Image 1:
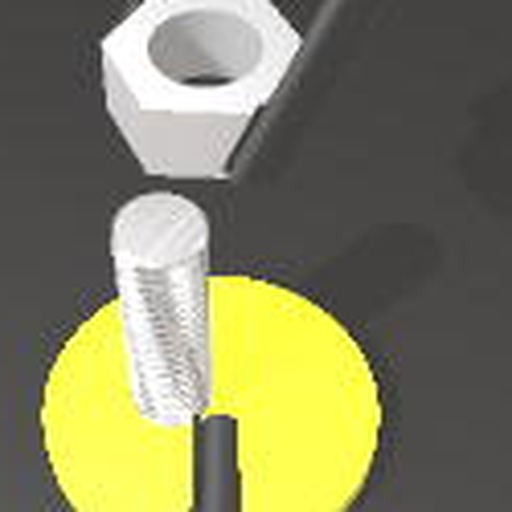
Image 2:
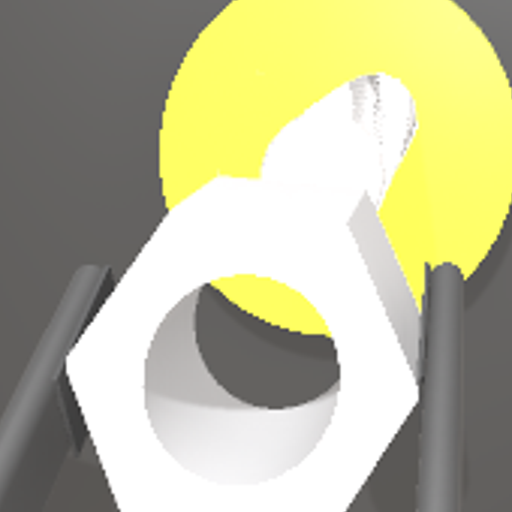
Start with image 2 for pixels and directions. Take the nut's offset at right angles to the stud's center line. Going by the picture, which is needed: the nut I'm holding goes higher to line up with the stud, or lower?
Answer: higher
